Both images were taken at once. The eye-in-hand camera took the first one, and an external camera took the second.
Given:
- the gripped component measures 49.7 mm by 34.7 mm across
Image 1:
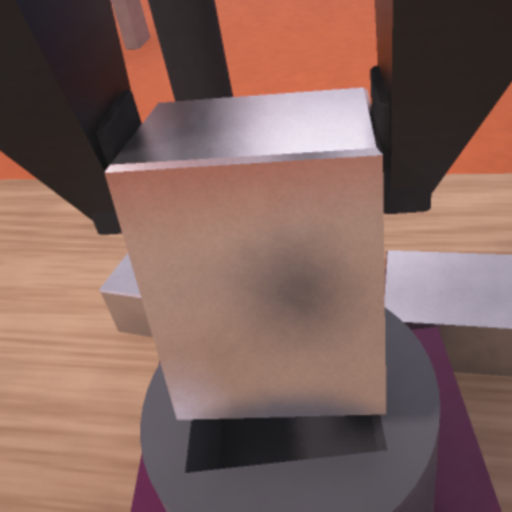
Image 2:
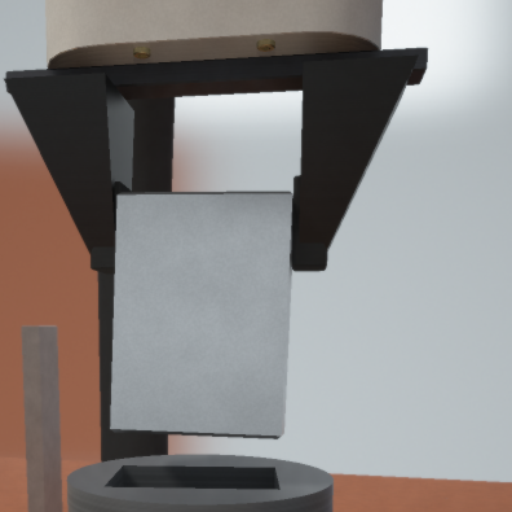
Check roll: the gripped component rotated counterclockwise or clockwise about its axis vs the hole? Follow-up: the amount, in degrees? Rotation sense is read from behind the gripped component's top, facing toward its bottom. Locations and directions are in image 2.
5° clockwise
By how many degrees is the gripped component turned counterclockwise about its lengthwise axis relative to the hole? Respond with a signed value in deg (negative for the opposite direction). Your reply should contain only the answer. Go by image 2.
-5
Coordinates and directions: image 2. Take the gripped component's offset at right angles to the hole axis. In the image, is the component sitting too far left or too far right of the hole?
Right
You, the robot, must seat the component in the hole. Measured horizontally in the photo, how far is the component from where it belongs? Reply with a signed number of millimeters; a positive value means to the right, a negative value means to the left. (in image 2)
+2.1 mm
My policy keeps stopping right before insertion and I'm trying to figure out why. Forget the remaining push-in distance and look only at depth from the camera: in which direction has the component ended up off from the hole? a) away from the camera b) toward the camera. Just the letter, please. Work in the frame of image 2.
a
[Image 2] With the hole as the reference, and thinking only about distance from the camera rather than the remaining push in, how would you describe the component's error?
Further from the camera than the target
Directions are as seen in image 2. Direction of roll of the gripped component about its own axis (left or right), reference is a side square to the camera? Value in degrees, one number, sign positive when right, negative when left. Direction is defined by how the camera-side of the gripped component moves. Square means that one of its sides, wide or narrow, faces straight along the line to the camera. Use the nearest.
-8
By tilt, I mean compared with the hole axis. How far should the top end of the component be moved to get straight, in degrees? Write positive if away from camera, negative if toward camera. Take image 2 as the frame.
-6°
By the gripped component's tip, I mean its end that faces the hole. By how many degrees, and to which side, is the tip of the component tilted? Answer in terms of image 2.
2° to the left
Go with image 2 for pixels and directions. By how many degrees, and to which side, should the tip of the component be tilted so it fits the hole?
2° to the right
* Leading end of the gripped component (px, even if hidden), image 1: (284, 363)
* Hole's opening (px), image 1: (283, 397)
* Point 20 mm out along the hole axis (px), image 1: (273, 351)
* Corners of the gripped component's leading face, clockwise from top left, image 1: (207, 323), (370, 317), (381, 413), (182, 418)
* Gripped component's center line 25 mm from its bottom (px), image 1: (274, 289)
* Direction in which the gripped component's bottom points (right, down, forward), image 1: [0.09, 0.87, 0.48]
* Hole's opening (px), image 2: (195, 476)
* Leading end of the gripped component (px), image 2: (202, 434)
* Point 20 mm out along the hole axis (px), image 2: (195, 412)
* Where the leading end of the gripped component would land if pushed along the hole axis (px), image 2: (202, 475)
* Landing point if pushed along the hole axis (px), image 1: (290, 393)
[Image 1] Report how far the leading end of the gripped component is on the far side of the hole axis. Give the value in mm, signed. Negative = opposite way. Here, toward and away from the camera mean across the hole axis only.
0.9
